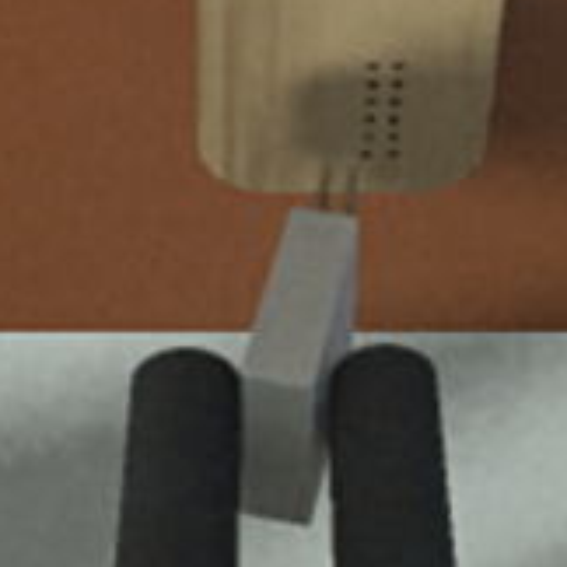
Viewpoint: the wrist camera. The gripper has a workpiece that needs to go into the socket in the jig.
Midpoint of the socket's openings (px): (382, 112)
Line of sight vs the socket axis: 46.8°
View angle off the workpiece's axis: 43.4°
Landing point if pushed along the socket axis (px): (335, 130)
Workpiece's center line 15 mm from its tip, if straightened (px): (345, 359)

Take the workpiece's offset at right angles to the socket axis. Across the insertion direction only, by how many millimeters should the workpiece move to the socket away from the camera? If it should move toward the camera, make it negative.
-2.2 mm

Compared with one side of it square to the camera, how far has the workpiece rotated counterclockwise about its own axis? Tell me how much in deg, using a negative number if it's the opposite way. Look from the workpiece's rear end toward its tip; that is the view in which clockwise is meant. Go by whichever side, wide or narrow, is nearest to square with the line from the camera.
10.5

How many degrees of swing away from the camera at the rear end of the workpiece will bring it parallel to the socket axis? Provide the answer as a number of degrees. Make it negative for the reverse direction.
8.9

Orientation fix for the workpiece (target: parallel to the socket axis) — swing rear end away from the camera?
Yes

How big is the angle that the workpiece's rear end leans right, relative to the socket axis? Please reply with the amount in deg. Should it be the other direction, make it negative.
-12.7

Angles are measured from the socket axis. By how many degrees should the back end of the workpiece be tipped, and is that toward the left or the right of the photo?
12.7°, toward the right.
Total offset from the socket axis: 5.5 mm
